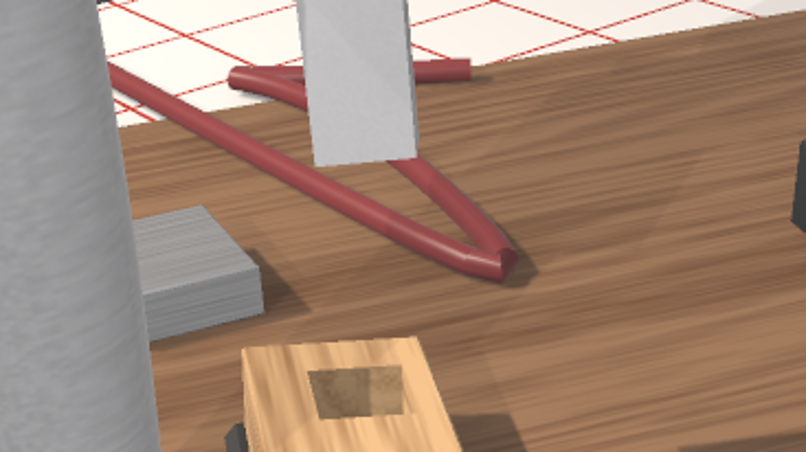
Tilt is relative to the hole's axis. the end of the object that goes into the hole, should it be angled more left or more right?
left

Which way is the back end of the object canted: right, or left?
It's canted left.

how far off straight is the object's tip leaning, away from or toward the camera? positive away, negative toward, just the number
-10°

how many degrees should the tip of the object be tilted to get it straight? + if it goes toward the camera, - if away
-10°

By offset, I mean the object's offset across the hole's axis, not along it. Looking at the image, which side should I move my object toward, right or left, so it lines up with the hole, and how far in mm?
Left, 0.6 mm

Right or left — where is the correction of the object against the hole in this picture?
Left
